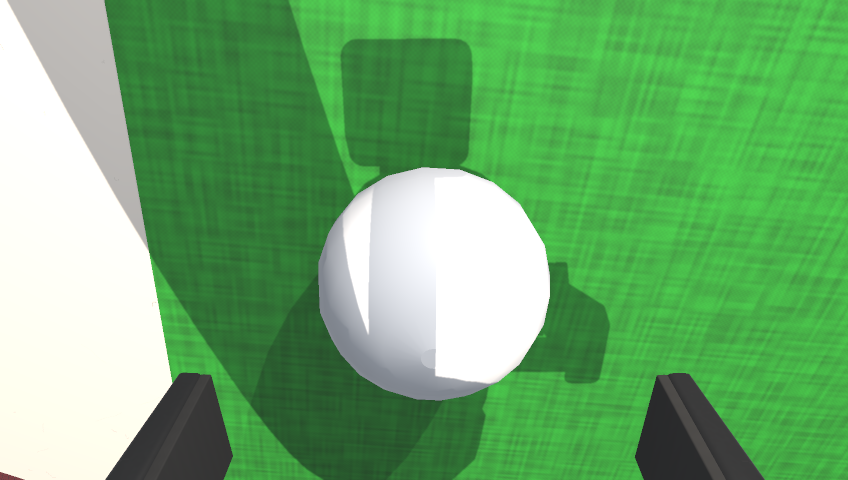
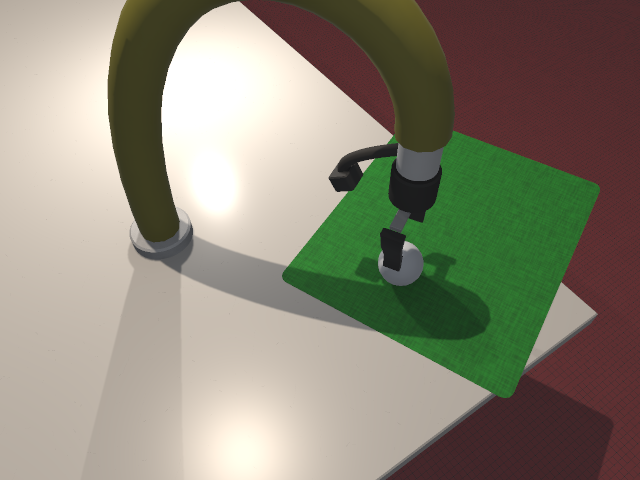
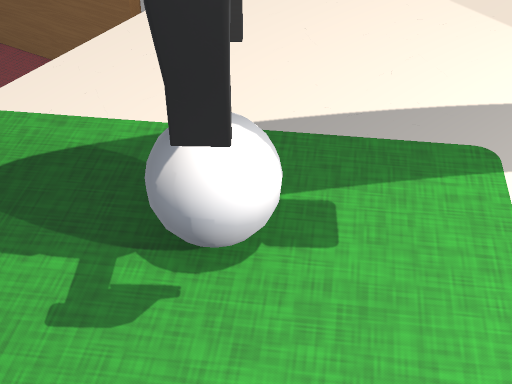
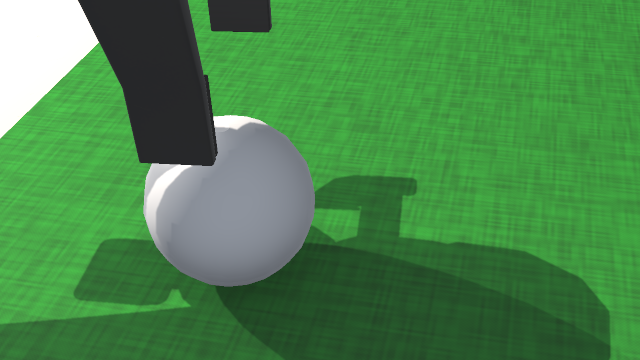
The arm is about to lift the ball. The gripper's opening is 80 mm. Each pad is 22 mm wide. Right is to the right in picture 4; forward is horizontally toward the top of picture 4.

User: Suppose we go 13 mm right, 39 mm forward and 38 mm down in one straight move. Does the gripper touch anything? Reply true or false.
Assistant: true
